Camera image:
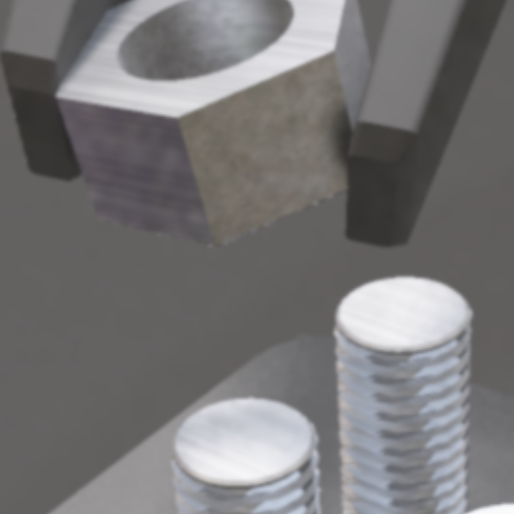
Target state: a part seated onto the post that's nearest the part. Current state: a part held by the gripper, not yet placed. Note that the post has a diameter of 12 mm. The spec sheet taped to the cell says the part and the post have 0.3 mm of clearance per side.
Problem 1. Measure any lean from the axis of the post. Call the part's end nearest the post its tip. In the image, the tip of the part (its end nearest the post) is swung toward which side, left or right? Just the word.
right
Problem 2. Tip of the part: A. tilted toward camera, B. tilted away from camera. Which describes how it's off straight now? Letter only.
B
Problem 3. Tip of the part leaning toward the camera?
No
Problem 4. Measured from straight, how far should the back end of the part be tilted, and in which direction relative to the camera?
2°, away from the camera
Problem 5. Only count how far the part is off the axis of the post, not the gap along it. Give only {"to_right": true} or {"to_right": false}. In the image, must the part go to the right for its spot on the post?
{"to_right": false}
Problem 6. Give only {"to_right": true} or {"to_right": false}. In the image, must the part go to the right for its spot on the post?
{"to_right": false}
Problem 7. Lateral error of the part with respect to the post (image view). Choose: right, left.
Right
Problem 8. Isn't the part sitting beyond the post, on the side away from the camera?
Yes
